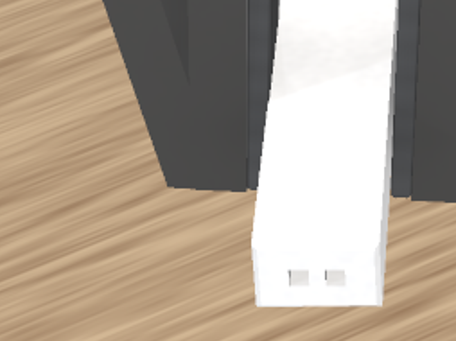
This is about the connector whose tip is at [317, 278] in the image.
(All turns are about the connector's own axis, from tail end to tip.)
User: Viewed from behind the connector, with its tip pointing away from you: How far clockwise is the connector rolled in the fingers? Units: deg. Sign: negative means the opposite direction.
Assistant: 4
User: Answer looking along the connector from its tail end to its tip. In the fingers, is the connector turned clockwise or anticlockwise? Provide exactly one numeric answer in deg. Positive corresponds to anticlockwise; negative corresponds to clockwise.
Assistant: -4
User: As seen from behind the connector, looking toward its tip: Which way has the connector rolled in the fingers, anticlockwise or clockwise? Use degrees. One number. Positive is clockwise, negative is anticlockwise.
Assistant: 4
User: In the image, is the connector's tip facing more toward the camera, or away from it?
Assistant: Toward
